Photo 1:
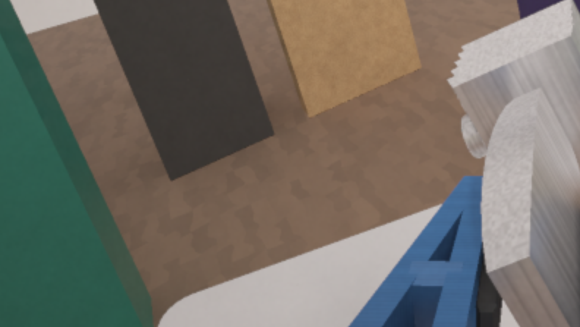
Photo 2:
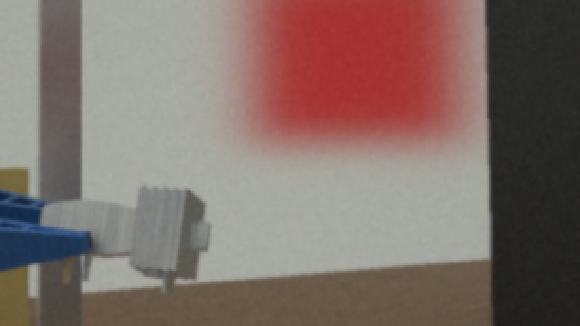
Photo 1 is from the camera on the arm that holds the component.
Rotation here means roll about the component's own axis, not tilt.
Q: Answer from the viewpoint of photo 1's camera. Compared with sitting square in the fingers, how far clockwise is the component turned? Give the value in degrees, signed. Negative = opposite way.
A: -26
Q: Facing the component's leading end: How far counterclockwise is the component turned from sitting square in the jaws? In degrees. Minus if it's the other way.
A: -26
